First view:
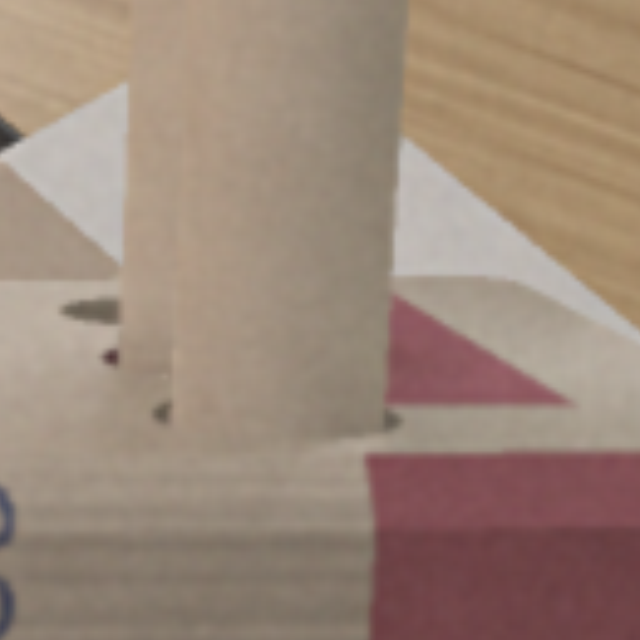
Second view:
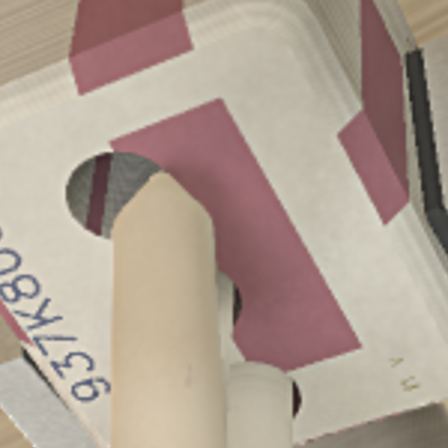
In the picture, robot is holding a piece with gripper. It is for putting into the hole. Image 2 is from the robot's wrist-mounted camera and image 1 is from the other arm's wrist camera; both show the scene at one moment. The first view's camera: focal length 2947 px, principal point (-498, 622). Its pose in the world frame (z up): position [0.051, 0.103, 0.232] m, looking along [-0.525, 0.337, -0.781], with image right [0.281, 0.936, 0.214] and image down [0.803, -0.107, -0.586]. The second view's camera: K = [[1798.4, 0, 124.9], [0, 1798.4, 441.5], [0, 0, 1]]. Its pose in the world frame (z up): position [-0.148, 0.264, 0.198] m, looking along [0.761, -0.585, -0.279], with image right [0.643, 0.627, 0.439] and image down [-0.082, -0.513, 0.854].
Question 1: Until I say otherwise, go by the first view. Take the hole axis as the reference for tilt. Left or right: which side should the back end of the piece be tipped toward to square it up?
Left

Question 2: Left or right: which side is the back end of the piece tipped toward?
Right

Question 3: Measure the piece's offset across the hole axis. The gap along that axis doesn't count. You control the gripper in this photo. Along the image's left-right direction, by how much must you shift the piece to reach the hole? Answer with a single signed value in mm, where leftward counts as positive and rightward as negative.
+4.9 mm

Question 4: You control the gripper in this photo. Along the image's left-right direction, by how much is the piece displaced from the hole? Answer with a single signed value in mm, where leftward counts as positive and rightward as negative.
-4.9 mm

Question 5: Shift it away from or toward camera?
Toward
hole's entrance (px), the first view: (161, 311)
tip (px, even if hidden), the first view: (267, 229)
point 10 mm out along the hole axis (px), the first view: (169, 103)
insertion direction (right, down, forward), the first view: [0.02, 0.97, 0.26]
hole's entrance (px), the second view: (121, 197)
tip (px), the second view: (161, 182)
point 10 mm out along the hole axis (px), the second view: (111, 270)
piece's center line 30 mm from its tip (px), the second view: (167, 421)
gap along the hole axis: 3.6 mm
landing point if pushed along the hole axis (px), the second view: (164, 156)
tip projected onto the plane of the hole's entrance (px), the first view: (264, 303)
